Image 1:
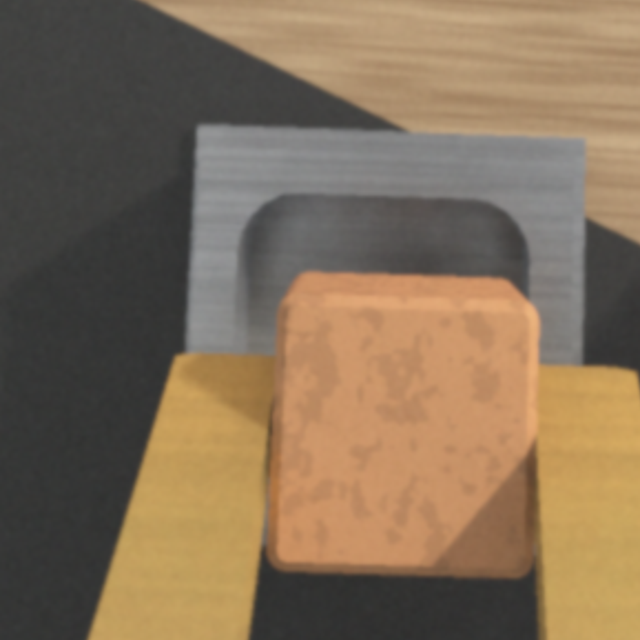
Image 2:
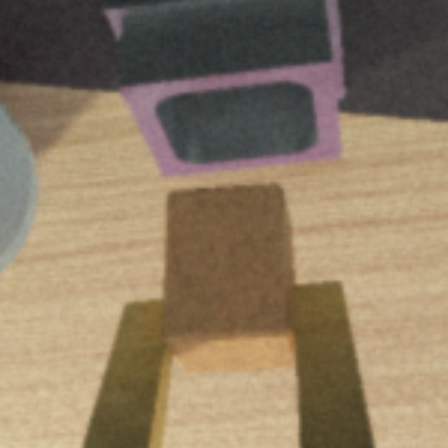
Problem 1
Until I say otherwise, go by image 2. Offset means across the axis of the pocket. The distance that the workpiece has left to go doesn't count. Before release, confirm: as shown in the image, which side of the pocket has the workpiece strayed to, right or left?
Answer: Left
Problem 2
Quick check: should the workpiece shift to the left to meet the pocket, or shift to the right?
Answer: It should shift to the right.
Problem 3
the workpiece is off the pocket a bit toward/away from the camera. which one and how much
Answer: toward, 2 mm
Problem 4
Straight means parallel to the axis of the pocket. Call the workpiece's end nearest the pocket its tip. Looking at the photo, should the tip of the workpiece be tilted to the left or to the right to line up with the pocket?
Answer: To the left.
